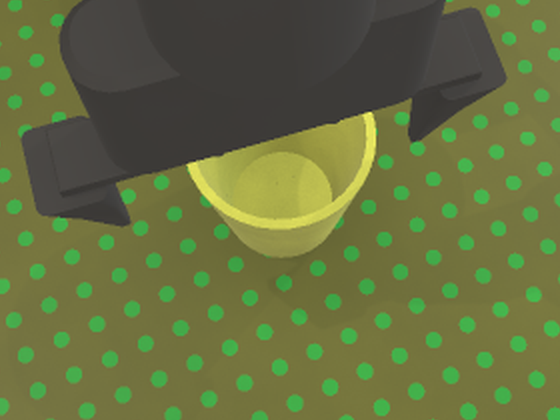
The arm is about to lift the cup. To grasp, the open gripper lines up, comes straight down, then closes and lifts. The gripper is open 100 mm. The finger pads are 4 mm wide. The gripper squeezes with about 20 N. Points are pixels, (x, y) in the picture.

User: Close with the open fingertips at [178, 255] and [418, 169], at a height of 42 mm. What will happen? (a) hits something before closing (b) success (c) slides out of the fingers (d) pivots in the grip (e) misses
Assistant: b
